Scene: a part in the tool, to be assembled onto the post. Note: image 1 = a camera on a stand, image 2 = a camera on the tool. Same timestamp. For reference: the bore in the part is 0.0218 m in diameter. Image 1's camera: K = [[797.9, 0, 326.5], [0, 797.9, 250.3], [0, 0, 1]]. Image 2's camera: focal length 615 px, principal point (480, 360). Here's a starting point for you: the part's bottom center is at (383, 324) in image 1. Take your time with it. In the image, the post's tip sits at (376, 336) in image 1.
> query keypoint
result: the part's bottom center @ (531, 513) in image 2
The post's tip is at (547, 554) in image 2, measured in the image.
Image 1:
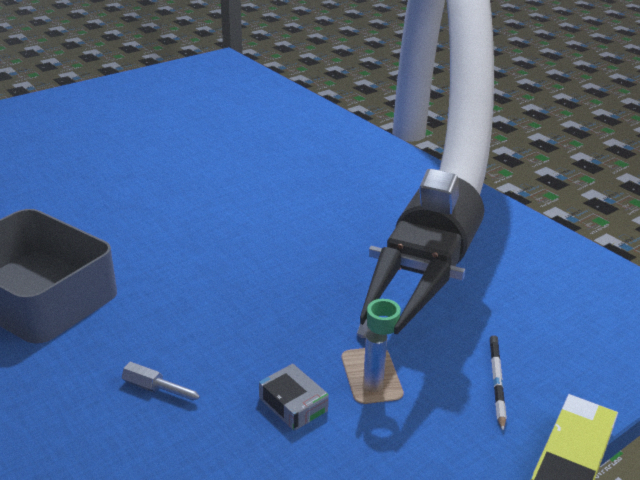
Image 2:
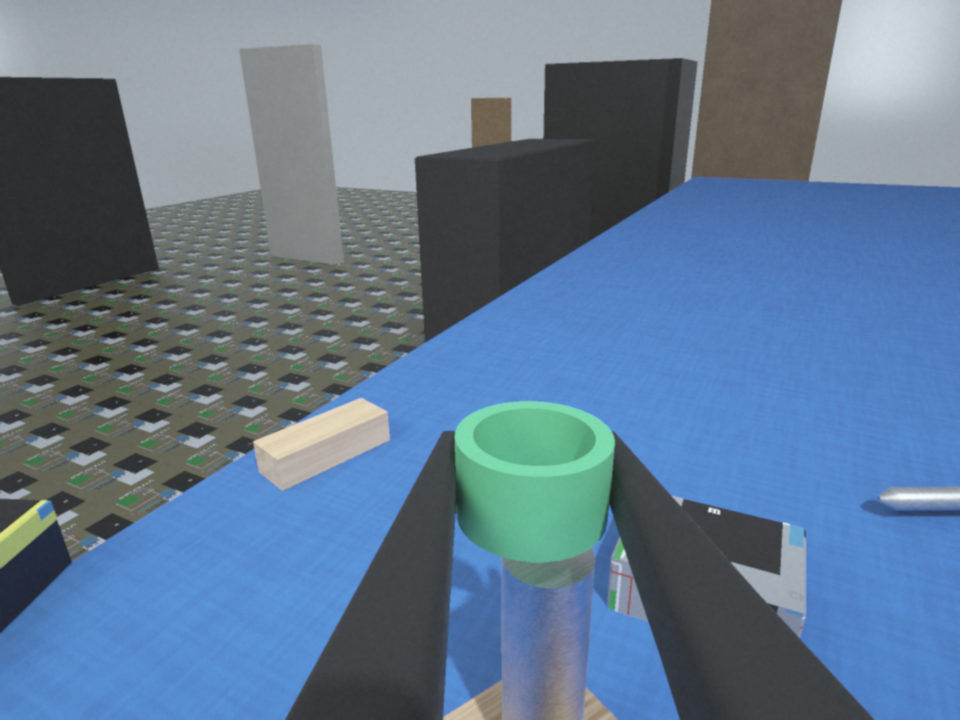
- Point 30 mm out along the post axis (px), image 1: (378, 309)
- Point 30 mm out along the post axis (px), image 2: (552, 423)
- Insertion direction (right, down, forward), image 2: [0.02, 0.92, 0.39]
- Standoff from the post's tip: 12.5 mm
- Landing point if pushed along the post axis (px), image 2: (530, 566)
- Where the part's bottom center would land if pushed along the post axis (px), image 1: (382, 335)
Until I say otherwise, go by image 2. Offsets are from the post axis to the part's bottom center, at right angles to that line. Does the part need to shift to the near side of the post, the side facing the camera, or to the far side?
far
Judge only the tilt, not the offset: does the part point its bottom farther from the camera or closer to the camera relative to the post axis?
Closer
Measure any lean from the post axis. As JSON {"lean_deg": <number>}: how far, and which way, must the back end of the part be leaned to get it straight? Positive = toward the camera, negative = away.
{"lean_deg": 2.4}
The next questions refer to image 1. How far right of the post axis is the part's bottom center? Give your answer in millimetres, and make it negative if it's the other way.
4.7
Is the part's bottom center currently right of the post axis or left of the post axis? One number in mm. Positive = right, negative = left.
4.7
